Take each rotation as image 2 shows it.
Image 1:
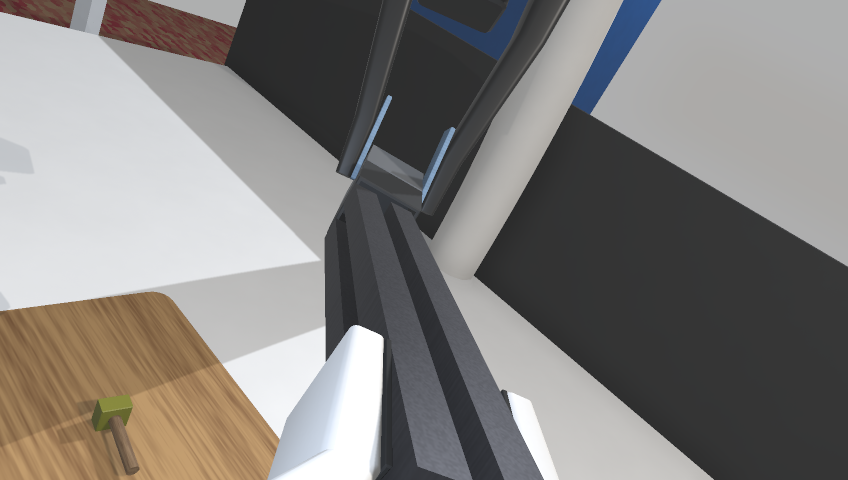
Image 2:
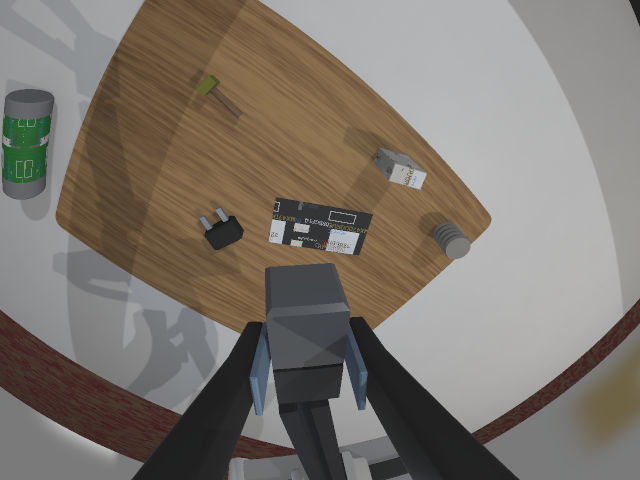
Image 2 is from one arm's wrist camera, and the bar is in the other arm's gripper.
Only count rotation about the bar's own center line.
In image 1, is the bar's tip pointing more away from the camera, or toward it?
Away
